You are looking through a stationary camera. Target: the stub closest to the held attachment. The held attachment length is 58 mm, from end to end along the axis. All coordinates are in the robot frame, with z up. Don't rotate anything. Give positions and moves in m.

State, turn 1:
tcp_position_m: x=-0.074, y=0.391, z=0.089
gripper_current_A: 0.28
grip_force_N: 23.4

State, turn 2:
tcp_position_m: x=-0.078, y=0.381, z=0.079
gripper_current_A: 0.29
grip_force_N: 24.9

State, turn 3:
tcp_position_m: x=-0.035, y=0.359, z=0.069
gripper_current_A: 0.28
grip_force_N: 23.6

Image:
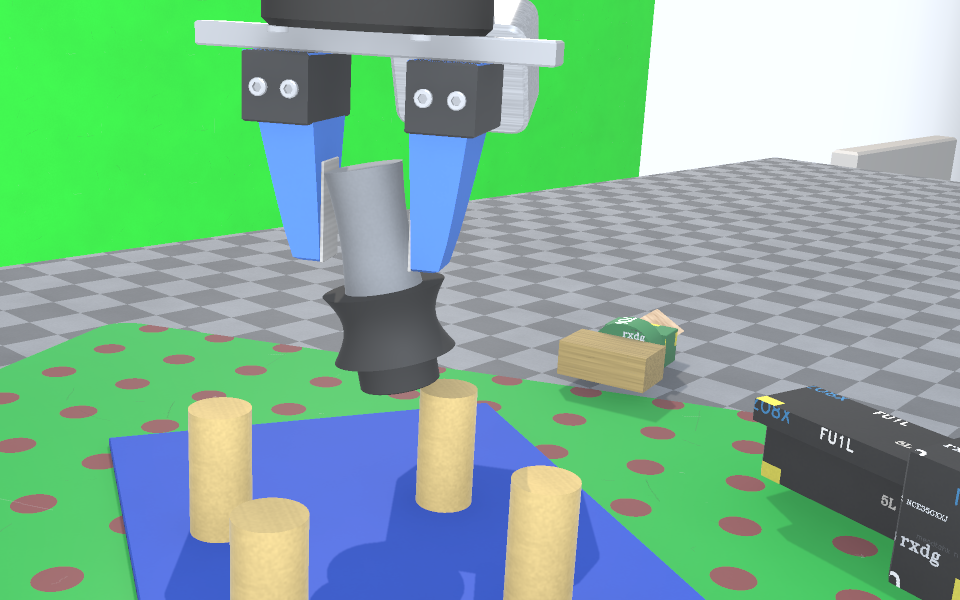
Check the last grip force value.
23.6 N
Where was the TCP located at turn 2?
x=-0.078, y=0.381, z=0.079
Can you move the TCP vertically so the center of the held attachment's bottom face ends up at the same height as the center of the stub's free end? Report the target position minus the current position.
x=0.000, y=0.000, z=-0.002
